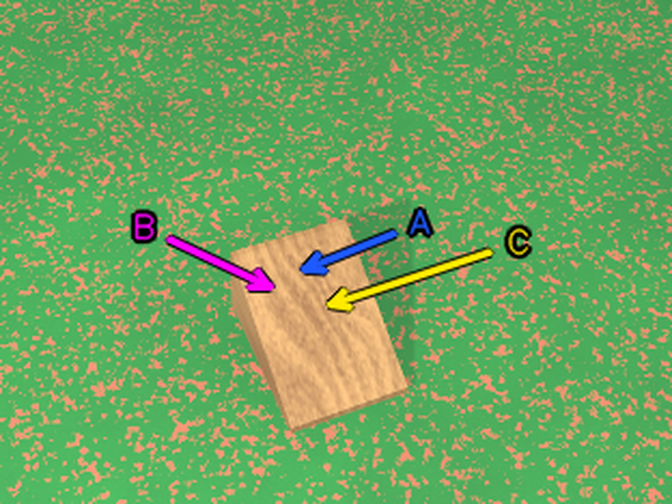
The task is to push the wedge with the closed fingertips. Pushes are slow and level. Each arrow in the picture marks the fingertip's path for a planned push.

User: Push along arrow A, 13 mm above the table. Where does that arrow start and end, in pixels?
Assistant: From (393, 233) to (305, 269)

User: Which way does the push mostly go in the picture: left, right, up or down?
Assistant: left

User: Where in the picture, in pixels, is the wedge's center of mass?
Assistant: (309, 313)

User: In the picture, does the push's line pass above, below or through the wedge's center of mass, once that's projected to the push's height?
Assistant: Above it

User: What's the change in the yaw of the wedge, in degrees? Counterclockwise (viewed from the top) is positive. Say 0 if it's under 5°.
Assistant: 34
